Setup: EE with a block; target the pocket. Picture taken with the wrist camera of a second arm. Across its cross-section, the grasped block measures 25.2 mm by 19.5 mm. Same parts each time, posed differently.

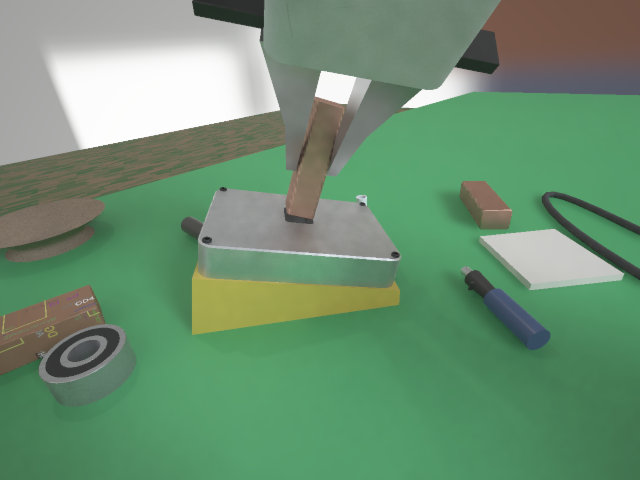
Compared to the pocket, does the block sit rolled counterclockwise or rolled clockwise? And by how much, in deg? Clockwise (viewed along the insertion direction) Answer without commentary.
0.4° clockwise
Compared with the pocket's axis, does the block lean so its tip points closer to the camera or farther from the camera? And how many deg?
0.8° closer
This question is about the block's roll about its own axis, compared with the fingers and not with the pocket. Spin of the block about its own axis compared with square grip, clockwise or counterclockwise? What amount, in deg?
2.5° counterclockwise
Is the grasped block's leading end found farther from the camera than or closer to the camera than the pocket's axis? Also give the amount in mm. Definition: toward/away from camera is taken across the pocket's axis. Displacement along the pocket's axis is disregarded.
3 mm farther
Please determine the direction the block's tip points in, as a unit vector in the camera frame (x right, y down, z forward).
[-0.27, 0.86, 0.43]

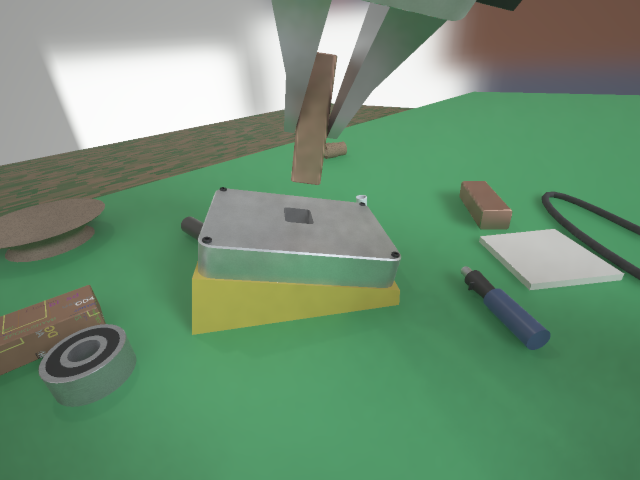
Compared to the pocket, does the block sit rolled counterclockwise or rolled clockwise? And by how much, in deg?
8.2° clockwise
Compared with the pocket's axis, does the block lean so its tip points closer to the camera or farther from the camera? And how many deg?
1.2° closer
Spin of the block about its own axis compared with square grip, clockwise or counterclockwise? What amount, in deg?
8.2° clockwise
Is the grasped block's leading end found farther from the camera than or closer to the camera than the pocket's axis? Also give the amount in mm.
1 mm farther
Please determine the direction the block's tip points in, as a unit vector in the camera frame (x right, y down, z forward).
[-0.13, 0.89, 0.43]

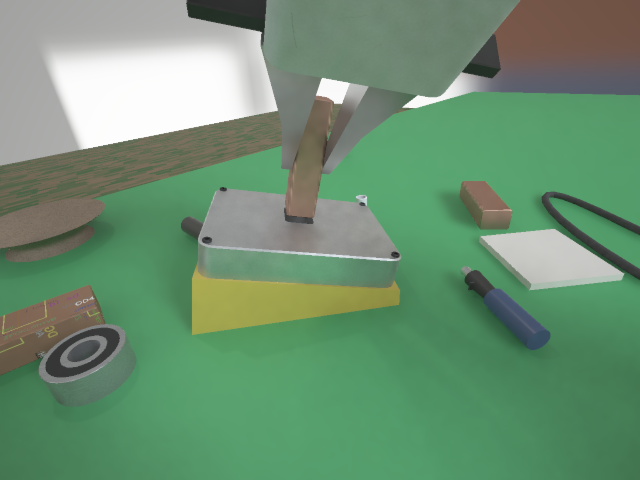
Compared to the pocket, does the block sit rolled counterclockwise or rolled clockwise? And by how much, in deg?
0.0°
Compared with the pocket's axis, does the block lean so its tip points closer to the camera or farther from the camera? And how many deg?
0.0°
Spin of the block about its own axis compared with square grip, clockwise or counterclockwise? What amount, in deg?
0.0°
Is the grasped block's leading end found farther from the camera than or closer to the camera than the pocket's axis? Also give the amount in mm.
0 mm
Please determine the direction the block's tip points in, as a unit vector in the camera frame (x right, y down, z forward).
[-0.17, 0.88, 0.45]

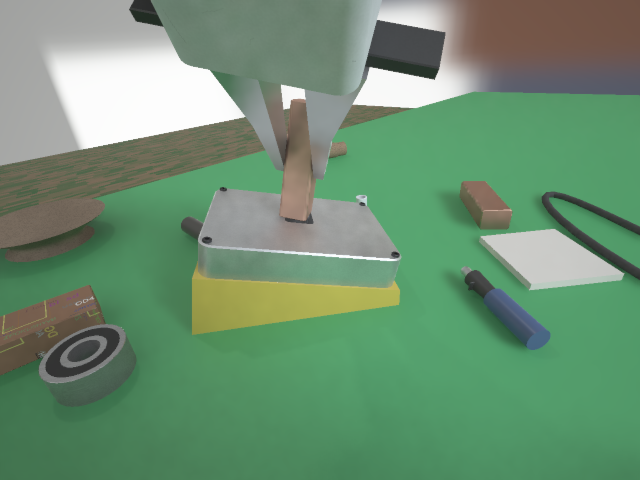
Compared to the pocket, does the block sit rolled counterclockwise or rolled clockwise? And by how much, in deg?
18.0° clockwise
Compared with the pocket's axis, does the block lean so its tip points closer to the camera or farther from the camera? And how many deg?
1.7° closer
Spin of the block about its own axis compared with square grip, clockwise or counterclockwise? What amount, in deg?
0.0°
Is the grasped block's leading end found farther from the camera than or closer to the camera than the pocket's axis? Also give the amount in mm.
2 mm farther
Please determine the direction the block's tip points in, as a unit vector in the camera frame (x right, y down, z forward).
[-0.14, 0.89, 0.42]
